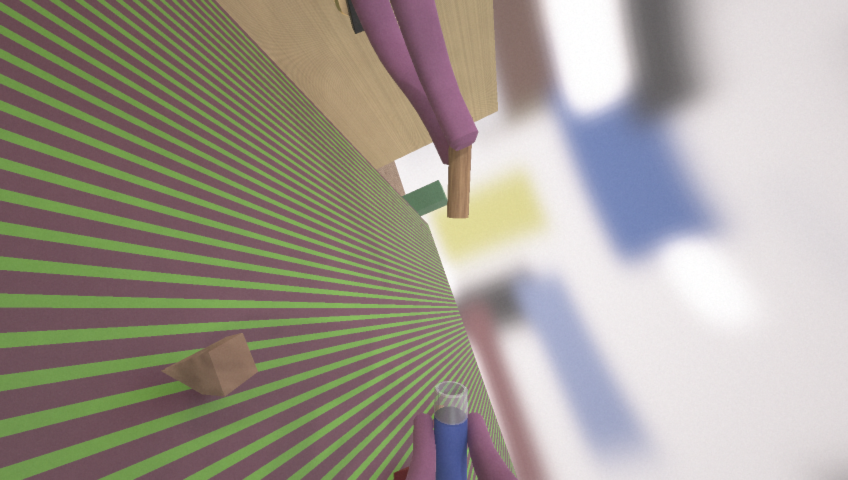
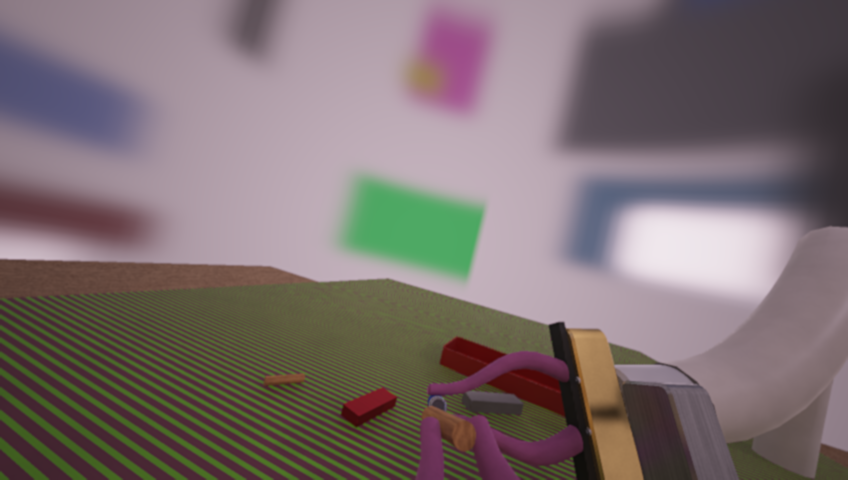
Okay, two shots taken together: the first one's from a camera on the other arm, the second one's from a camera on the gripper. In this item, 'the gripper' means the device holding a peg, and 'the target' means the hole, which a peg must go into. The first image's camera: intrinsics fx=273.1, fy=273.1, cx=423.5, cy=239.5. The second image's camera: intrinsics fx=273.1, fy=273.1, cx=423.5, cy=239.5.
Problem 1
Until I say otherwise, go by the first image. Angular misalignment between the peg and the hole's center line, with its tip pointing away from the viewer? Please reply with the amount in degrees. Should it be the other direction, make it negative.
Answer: 15.4
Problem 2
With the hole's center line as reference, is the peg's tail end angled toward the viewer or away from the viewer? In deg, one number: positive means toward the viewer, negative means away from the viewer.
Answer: 15.4
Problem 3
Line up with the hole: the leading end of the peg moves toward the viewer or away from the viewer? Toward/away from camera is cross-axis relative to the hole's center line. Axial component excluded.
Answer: toward
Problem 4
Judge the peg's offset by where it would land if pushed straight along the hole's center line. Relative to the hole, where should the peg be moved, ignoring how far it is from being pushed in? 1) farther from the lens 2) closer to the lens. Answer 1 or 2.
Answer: 2
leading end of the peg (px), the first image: (457,217)
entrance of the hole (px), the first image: (451,388)
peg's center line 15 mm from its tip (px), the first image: (458,181)
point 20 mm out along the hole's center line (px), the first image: (451,336)
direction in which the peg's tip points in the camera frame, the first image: [-0.01, 0.98, 0.22]
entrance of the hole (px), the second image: (438,407)
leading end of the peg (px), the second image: (430,417)
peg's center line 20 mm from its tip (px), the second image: (445,425)
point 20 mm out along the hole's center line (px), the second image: (440,411)
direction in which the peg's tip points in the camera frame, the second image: [-0.28, 0.40, 0.87]
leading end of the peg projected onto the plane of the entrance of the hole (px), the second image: (426,402)
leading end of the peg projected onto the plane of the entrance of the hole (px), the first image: (455,378)
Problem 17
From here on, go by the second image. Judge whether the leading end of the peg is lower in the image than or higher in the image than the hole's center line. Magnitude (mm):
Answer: 3.1 mm higher
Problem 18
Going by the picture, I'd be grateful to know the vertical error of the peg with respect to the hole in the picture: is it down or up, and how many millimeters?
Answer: Up, 3.1 mm
